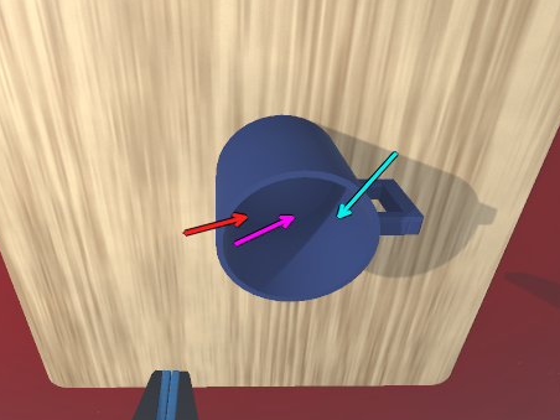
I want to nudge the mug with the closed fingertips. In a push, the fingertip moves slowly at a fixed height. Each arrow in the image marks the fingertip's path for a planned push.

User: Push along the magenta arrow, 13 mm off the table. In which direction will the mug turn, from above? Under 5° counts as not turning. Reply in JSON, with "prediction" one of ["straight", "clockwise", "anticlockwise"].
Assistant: {"prediction": "anticlockwise"}
